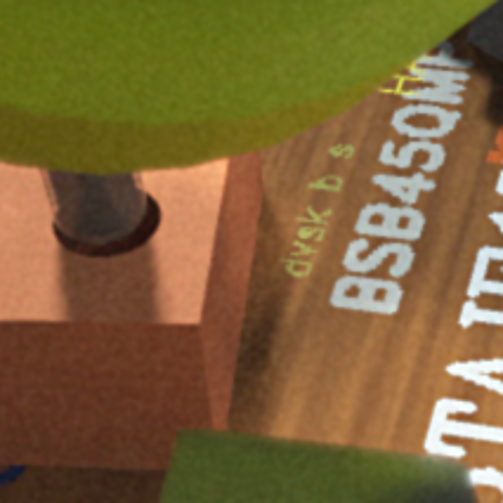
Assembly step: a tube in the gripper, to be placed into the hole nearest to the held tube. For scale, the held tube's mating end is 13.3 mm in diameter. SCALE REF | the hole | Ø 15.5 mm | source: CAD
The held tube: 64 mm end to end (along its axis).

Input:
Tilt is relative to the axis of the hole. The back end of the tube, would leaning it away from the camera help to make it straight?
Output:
Yes
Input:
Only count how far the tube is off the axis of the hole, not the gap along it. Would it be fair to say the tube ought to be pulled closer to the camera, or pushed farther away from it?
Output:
pulled
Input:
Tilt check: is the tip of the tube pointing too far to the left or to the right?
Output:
right
